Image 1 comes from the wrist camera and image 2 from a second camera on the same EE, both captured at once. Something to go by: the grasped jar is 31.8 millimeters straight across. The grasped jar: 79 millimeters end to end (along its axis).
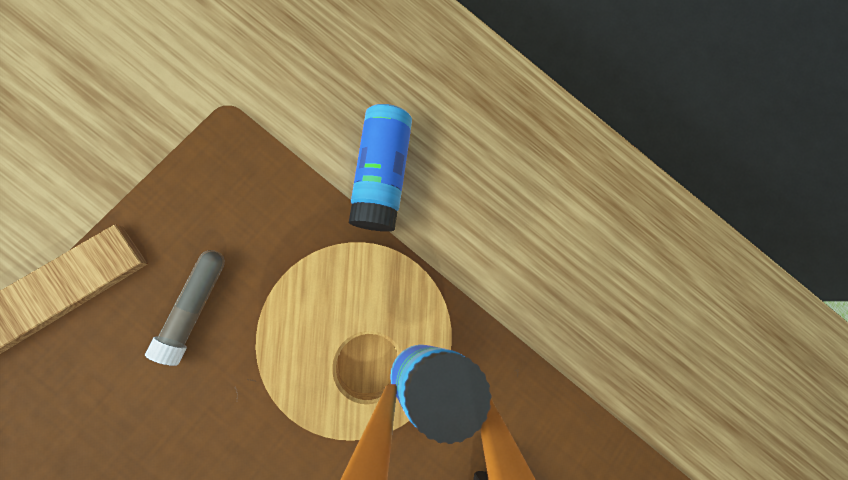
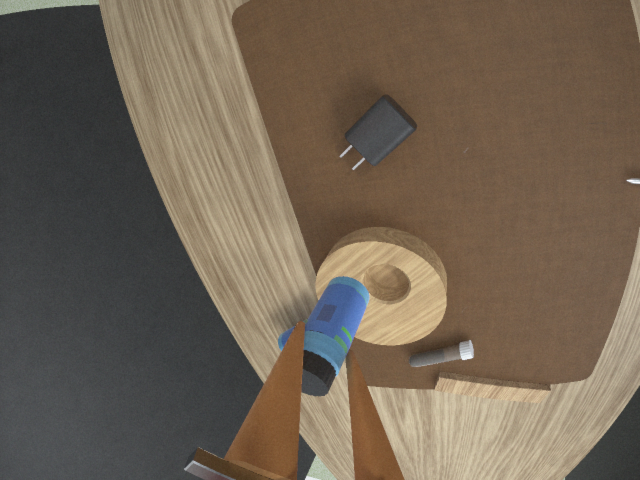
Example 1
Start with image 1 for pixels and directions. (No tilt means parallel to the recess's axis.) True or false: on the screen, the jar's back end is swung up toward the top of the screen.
True
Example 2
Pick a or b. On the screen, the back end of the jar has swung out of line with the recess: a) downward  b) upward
b
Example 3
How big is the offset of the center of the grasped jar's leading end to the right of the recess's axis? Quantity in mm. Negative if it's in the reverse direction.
27
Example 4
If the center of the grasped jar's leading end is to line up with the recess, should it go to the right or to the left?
Left
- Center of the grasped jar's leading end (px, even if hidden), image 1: (420, 375)
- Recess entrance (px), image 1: (368, 367)
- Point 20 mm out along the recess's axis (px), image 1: (369, 372)
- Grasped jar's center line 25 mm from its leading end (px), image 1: (427, 380)
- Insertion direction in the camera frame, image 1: [-0.14, 0.15, 0.98]
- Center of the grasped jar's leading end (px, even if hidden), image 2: (349, 291)
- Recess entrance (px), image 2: (385, 284)
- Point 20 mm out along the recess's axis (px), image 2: (380, 300)
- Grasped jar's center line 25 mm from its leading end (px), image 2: (337, 316)
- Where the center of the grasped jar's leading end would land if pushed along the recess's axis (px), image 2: (360, 265)
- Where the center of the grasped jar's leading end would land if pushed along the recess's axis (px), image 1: (412, 365)
